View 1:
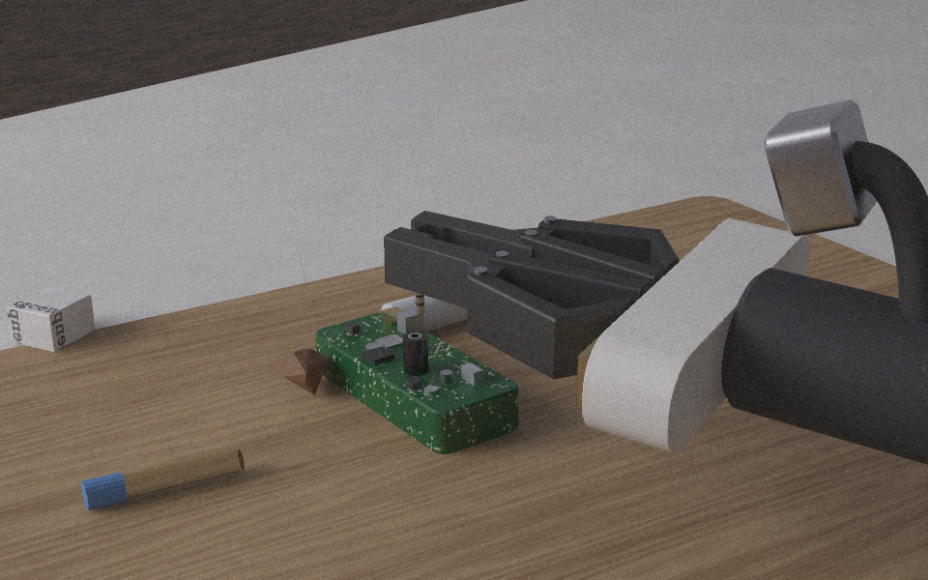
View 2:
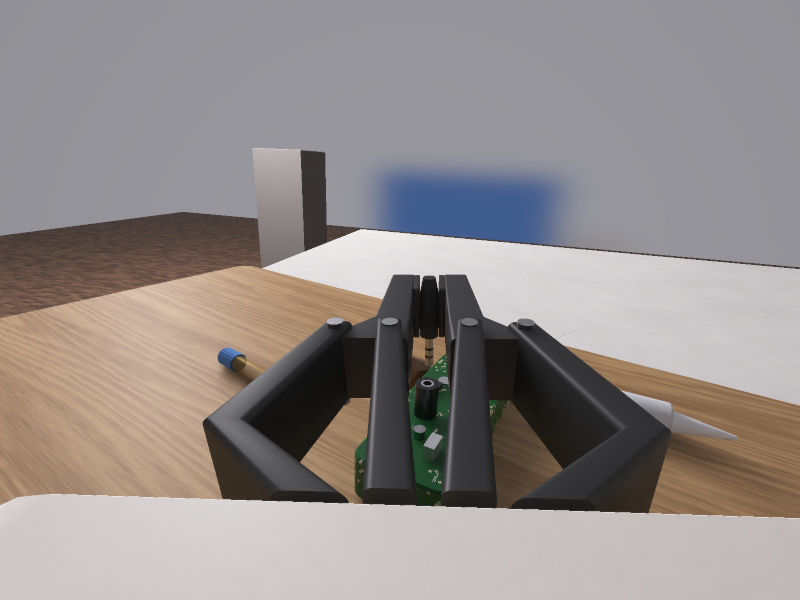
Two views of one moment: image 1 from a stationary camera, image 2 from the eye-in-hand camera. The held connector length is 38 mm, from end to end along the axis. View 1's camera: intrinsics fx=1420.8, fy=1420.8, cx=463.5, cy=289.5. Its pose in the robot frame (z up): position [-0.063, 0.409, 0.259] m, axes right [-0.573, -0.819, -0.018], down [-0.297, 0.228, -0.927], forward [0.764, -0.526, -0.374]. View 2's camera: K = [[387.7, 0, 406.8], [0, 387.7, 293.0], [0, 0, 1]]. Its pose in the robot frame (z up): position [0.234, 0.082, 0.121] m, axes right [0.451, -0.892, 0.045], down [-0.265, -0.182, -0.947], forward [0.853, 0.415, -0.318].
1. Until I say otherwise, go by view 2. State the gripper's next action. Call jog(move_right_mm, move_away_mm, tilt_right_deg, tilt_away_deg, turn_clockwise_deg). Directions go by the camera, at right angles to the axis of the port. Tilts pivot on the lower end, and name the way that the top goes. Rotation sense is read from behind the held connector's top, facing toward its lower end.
jog(-0.2, 2.6, 3, 4, 0)
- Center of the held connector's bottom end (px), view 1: (420, 313)
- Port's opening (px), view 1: (415, 335)
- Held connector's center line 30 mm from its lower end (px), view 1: (419, 243)
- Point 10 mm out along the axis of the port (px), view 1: (414, 312)
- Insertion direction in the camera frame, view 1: [0.02, 0.93, 0.37]
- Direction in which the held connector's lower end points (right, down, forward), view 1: [0.00, 0.89, 0.45]
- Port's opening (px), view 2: (427, 383)
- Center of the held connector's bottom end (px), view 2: (429, 365)
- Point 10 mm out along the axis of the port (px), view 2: (428, 362)
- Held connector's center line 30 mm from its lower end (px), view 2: (429, 297)
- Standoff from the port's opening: 1.0 cm
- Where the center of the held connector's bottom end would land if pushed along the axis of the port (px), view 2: (427, 386)
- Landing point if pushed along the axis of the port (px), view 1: (420, 337)
